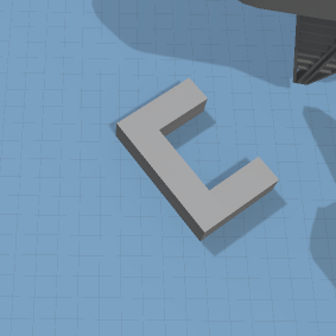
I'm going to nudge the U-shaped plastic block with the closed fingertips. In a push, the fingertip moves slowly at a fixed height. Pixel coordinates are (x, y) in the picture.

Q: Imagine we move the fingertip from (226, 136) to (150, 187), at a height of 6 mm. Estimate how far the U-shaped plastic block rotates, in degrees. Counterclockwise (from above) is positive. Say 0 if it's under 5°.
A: 0

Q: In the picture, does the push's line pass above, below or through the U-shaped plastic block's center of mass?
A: Through it

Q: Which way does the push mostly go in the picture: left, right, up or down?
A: left
